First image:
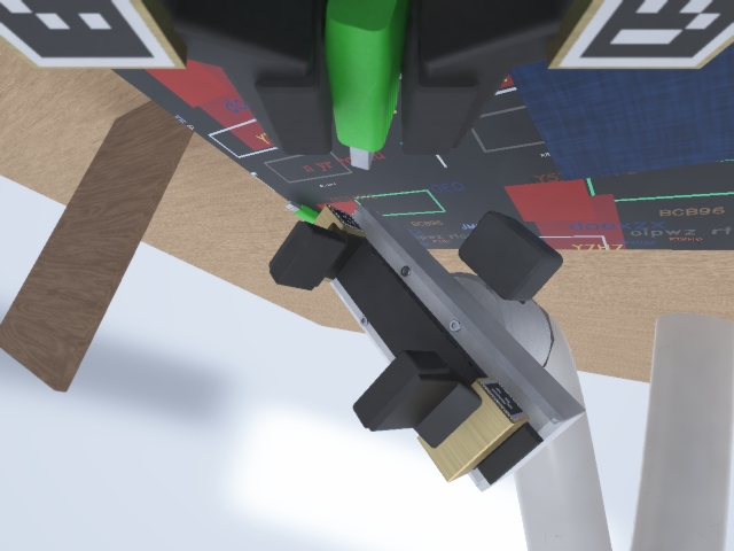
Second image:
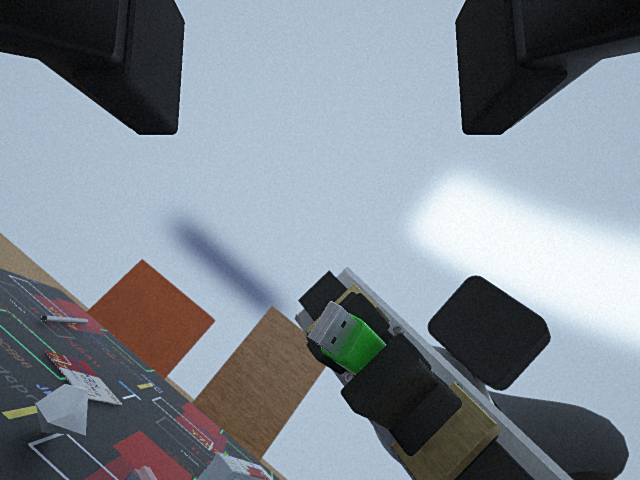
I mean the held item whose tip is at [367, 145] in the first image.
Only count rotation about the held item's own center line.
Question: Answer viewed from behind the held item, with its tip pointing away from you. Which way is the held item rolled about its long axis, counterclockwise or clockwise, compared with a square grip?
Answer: Clockwise

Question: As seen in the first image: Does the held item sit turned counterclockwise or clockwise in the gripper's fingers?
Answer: Clockwise
